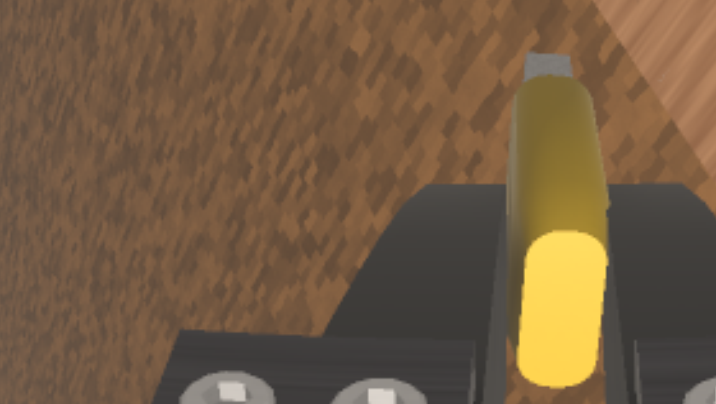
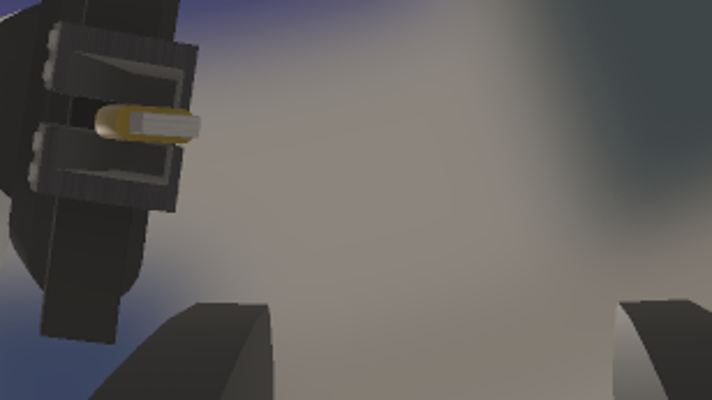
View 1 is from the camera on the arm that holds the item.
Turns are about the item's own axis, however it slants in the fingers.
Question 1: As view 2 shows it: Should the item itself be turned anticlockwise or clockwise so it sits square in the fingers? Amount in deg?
5° clockwise
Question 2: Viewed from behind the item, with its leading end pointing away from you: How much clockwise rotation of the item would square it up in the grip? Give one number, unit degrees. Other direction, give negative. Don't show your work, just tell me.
-5
